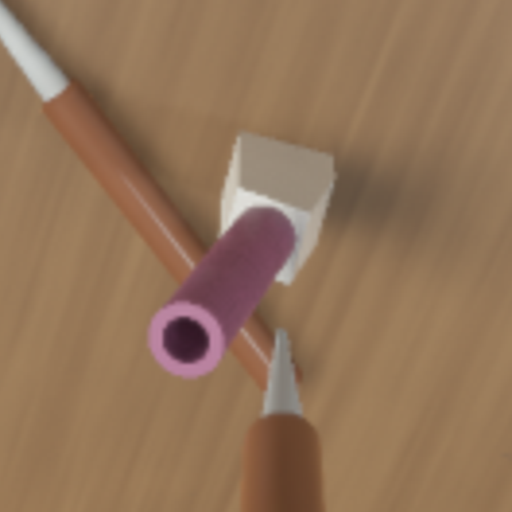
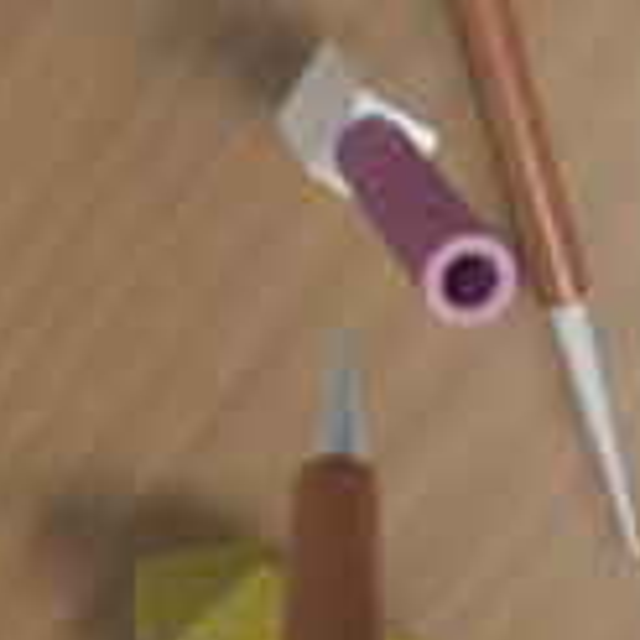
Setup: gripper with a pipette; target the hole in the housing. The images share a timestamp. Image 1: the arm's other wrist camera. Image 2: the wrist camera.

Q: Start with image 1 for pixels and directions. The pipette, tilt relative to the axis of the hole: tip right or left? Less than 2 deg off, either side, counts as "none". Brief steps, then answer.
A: Tip at (281, 332)
50 mm back along its center line: (282, 460)
If it were straight, that would be at (191, 478)
The difference has a component of 88.9 px right
At about 8.45 px/mm, that's 88.9 / 8.45 = 10.5 mm
Its back end leans asin(10.5 / 50) = 12° that way, so its tip points left
So: Left
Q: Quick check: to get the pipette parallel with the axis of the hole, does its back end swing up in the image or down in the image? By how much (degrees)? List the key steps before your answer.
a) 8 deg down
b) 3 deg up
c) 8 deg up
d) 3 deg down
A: Tip at (281, 332)
50 mm back along its center line: (282, 460)
If it were straight, that would be at (191, 478)
The difference has a component of 21.9 px up in the image
At about 7.97 px/mm, that's 21.9 / 7.97 = 2.7 mm
Its back end leans asin(2.7 / 50) = 3° that way, so its tip points down in the image
So: d
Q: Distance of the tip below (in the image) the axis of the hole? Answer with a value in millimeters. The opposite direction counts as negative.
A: -6.6
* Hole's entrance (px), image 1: (185, 340)
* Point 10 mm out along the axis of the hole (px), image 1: (168, 363)
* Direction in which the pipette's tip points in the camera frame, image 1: [0.00, -0.43, 0.90]
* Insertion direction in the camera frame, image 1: [0.21, -0.47, 0.86]
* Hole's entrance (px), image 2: (470, 281)
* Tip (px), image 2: (341, 332)
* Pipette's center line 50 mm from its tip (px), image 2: (336, 510)
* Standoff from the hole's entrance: 11.7 mm
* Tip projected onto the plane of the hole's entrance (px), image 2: (322, 298)
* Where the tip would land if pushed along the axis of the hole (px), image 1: (298, 306)
